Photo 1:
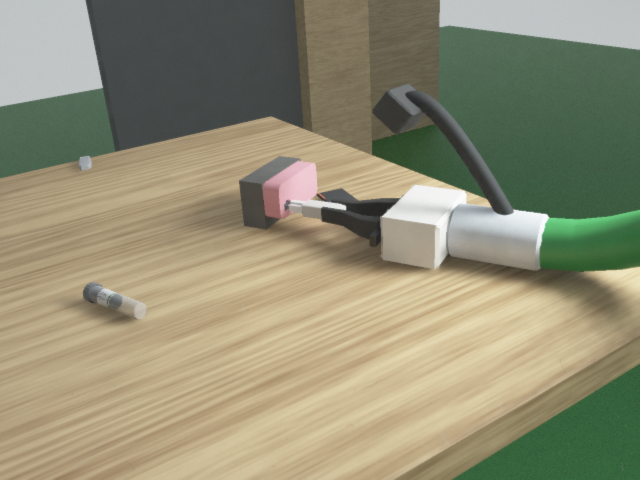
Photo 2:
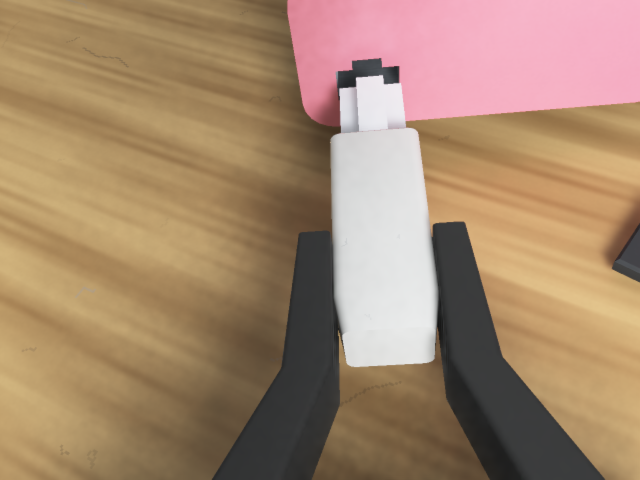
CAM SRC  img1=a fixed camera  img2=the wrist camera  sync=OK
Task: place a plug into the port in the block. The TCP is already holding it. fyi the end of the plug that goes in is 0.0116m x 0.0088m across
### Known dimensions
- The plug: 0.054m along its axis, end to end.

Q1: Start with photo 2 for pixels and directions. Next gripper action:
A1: It's lined up and straight, so guide it straight in.
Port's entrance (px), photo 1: (287, 205)
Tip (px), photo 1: (291, 206)
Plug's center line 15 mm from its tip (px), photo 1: (305, 208)
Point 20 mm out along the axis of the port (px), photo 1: (305, 208)
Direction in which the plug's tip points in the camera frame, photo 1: [-0.89, -0.15, 0.44]
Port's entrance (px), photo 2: (368, 83)
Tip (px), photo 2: (370, 98)
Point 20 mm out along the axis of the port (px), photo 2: (373, 156)
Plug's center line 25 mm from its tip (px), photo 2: (378, 195)
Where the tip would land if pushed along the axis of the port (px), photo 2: (369, 83)
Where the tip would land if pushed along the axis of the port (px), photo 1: (287, 205)
